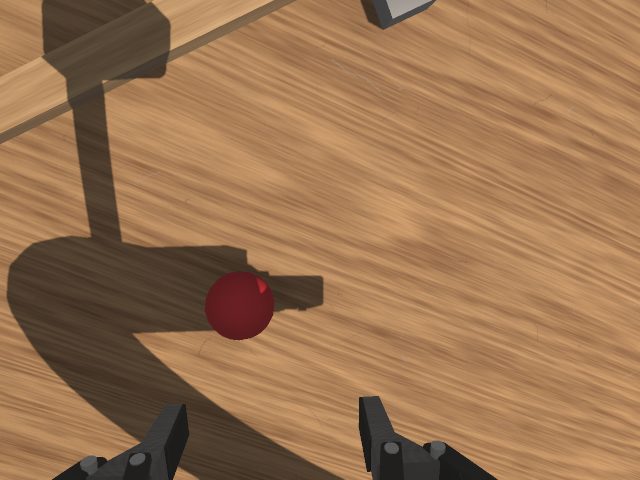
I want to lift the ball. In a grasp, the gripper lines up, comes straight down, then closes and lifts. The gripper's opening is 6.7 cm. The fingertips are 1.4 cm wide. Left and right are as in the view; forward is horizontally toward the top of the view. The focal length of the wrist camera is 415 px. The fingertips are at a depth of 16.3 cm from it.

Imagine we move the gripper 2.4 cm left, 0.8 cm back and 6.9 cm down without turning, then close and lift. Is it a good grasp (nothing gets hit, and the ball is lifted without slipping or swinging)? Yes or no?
No

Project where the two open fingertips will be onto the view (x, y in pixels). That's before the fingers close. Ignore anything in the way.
[178, 347] and [300, 343]
